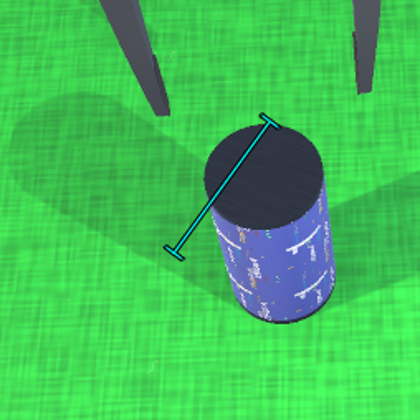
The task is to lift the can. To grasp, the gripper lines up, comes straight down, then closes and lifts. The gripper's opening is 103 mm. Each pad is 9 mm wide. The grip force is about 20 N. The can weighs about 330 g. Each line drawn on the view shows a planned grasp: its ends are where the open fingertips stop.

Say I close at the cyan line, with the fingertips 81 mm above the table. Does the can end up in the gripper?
No.
